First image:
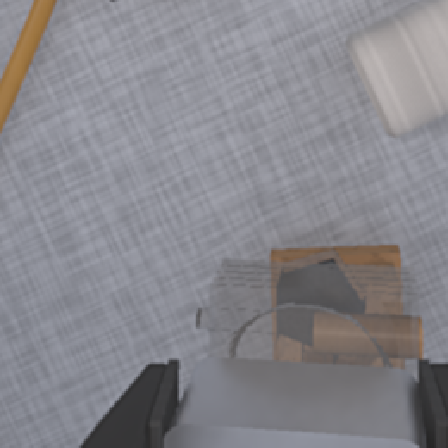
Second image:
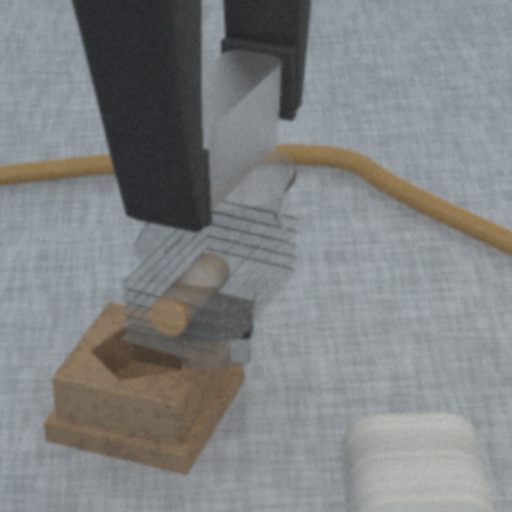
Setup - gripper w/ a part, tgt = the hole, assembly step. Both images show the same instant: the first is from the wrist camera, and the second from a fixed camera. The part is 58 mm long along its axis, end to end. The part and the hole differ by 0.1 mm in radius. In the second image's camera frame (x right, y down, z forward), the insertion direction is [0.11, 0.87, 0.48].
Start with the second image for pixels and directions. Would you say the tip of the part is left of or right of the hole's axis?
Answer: right
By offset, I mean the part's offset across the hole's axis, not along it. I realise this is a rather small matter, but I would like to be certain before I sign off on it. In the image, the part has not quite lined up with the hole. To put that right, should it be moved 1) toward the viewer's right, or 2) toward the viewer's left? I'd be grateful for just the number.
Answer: 2
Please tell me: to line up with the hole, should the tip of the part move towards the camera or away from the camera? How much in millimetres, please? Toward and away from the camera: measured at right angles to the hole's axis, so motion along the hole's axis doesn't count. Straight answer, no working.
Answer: away, 1.9 mm
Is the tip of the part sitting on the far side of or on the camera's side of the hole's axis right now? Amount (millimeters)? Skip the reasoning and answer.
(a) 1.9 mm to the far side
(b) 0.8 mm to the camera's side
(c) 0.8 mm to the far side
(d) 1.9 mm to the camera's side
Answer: d
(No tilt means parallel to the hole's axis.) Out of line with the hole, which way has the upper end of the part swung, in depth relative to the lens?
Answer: Away from the lens
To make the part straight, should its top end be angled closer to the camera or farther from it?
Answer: It should be angled closer to the camera.
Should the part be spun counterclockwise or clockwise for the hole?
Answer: Counterclockwise
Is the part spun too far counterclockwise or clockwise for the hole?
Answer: Clockwise
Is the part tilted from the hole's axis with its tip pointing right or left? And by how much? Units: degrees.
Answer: left, 5 deg
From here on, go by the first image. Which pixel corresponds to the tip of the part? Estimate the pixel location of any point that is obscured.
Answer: [320, 290]
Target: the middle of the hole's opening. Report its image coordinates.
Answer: [340, 345]
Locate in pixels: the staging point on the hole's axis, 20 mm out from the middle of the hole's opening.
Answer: [346, 403]
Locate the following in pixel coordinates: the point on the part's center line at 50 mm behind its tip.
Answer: [298, 436]
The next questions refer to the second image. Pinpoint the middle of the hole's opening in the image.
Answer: [141, 350]
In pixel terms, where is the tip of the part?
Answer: [209, 346]
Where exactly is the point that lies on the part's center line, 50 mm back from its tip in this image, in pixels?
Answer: [217, 126]
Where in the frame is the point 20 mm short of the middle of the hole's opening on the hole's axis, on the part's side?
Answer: [134, 270]
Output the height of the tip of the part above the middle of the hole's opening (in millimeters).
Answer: 1.2 mm
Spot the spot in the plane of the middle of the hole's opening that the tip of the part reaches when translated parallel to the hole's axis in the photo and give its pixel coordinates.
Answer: [210, 351]
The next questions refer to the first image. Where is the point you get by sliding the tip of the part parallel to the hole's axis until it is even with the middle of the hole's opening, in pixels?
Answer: [320, 287]
